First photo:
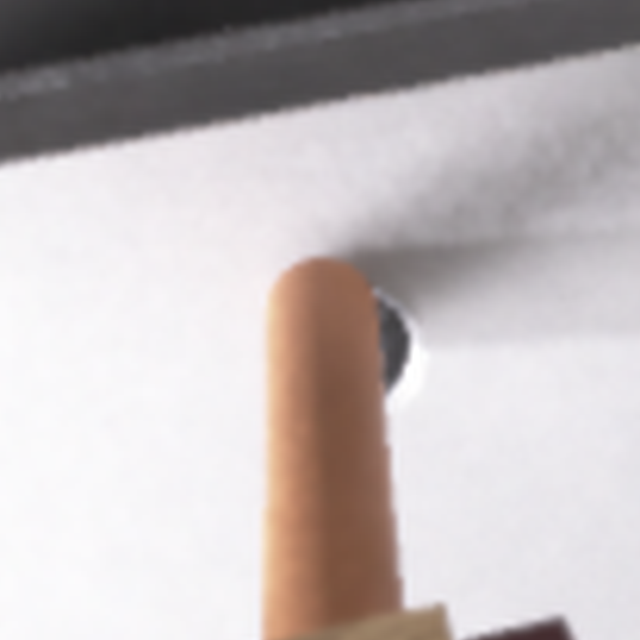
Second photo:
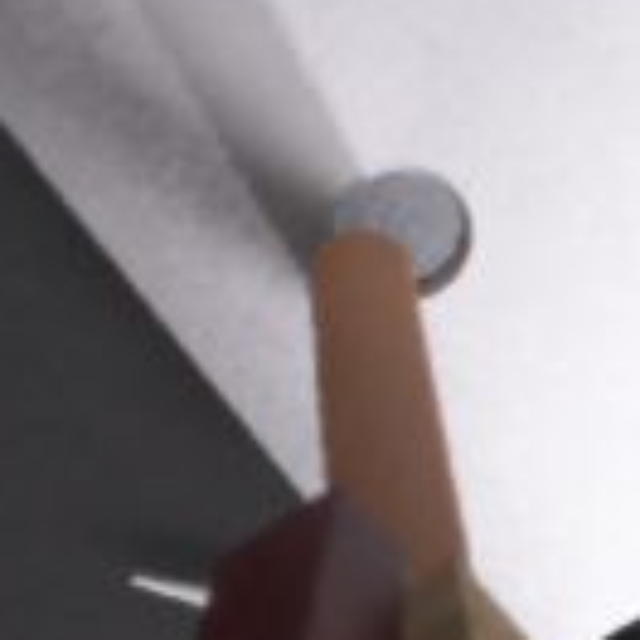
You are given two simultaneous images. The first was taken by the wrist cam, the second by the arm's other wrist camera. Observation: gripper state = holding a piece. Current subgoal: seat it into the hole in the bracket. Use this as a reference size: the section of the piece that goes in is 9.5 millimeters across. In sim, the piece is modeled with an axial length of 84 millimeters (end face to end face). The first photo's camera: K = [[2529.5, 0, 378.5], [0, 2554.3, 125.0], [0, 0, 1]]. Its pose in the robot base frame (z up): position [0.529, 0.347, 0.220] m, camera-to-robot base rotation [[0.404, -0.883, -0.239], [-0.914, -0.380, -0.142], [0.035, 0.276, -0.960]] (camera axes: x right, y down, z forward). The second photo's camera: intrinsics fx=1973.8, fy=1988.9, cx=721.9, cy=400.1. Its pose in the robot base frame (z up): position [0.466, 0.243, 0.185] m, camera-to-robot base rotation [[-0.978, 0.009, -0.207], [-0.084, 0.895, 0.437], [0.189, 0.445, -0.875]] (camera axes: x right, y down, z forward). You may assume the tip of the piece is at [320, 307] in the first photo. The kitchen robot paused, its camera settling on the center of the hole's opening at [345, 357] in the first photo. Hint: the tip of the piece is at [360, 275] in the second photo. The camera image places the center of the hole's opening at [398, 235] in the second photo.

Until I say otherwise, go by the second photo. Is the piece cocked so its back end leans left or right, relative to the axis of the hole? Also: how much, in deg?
Right, 1°

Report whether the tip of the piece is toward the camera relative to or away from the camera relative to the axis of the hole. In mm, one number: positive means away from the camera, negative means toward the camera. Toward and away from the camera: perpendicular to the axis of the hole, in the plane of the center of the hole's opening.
4

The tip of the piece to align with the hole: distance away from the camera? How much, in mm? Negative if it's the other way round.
-4
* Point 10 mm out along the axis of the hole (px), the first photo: [348, 402]
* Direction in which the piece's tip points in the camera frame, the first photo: [-0.04, -0.30, 0.95]
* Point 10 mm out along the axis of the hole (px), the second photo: [404, 278]
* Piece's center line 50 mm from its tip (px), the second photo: [399, 549]
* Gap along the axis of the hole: 0 mm
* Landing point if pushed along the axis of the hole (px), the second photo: [360, 274]
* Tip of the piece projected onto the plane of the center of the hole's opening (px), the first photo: [320, 306]

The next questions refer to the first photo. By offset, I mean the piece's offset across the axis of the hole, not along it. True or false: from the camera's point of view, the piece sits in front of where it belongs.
True

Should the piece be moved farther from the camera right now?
Yes

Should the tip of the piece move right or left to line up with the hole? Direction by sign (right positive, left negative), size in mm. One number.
2
